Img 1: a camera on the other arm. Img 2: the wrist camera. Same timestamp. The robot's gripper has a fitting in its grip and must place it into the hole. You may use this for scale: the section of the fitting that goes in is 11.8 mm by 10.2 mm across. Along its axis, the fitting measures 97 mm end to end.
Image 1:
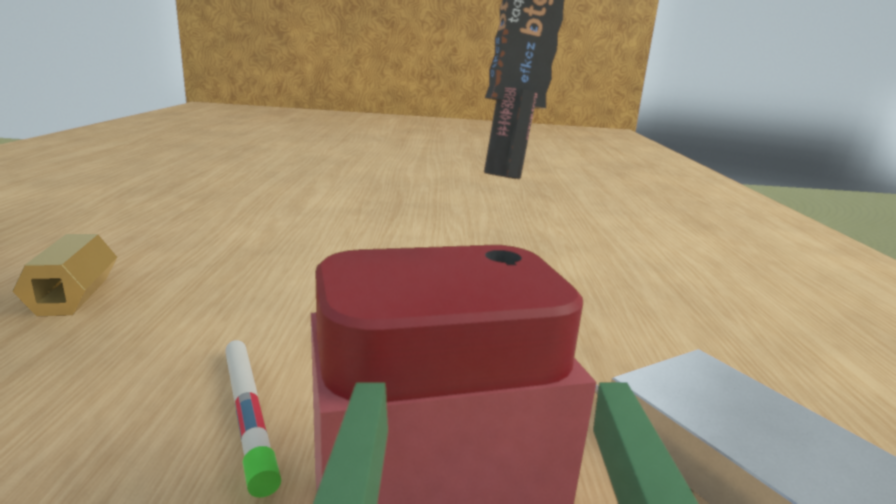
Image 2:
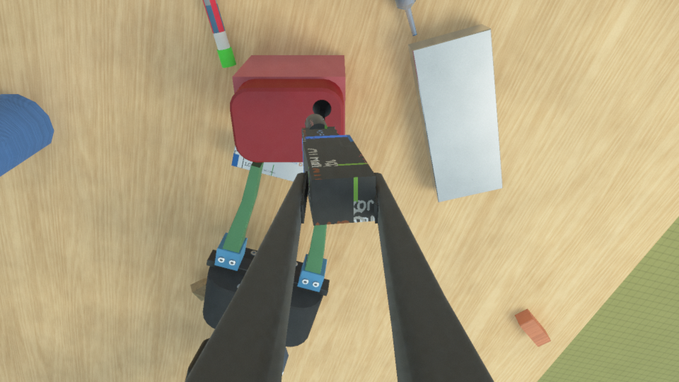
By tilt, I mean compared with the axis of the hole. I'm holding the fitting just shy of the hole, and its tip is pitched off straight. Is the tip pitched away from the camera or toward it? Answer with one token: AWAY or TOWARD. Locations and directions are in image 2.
AWAY
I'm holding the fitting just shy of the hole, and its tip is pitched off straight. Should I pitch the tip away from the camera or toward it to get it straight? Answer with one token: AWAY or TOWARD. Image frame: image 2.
TOWARD
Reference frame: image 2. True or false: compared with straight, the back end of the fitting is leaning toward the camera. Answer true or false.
true
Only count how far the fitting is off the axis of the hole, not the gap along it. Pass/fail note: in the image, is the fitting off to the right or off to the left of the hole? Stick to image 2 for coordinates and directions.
Off to the left
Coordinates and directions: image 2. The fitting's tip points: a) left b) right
a
